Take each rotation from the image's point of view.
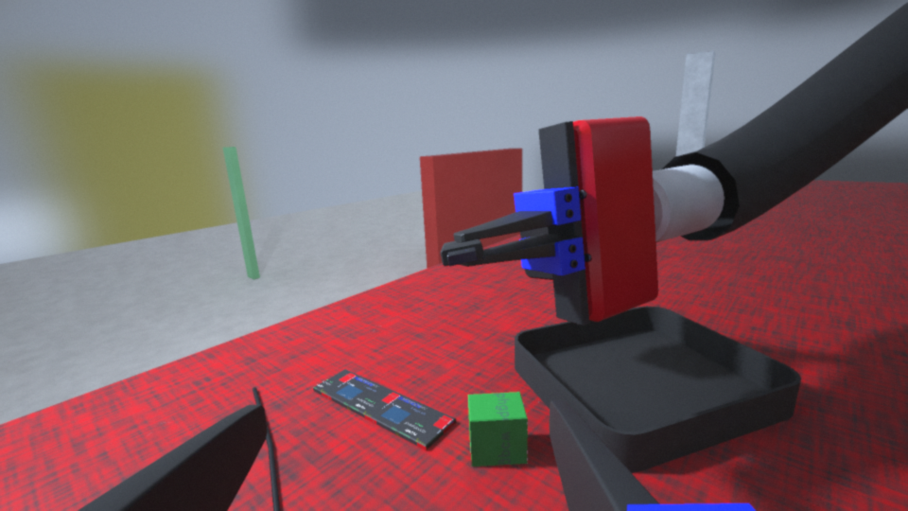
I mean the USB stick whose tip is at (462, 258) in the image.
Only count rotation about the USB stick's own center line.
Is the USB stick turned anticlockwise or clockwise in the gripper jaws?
anticlockwise
